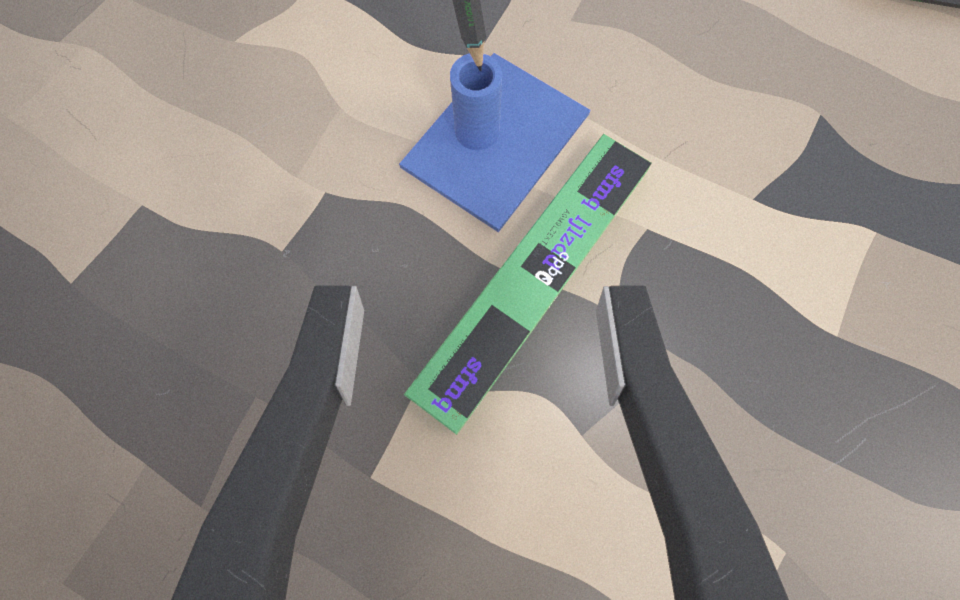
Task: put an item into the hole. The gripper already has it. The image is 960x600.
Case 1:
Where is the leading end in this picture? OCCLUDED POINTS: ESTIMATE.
(480,70)

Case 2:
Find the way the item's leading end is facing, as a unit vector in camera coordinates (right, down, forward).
[0.12, 0.18, 0.98]

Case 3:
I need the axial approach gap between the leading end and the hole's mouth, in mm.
3.2

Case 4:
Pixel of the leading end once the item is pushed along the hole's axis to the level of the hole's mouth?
(480,76)

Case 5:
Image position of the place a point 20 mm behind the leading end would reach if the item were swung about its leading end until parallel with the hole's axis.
(480,27)

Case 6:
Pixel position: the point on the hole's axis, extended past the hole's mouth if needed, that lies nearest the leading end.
(475,68)

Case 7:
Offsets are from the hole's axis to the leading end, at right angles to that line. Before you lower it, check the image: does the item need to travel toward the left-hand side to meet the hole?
Yes

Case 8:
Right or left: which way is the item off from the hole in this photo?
It's off to the right.

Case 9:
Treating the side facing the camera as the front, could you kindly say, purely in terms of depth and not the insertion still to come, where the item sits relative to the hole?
In front of it

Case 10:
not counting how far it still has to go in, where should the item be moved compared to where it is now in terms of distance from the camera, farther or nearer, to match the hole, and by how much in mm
farther, 0.9 mm

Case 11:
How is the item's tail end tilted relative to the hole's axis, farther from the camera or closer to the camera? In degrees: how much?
6° closer

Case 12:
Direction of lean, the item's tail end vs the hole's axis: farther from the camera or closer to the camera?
Closer

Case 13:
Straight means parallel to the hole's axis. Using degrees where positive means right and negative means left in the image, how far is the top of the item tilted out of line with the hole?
-7°

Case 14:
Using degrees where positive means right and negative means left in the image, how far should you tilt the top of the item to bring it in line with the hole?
7°
